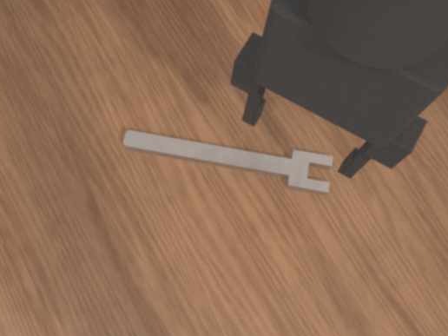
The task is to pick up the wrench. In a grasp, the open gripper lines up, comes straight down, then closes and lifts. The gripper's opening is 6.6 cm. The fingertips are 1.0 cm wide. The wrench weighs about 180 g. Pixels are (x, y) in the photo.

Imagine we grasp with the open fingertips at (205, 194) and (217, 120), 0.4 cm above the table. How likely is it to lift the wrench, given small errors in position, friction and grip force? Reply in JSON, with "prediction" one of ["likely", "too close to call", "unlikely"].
{"prediction": "likely"}
